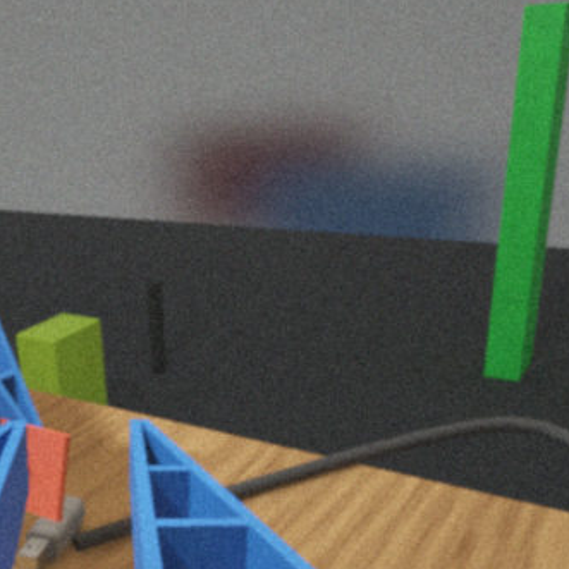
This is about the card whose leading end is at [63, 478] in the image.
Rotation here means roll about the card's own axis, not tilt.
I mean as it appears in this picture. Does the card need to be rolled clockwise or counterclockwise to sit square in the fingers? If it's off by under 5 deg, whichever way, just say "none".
Counterclockwise

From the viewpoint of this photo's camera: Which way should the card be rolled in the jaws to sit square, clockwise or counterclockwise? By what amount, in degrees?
20 deg counterclockwise

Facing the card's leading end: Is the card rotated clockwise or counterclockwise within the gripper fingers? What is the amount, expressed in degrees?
20 deg clockwise
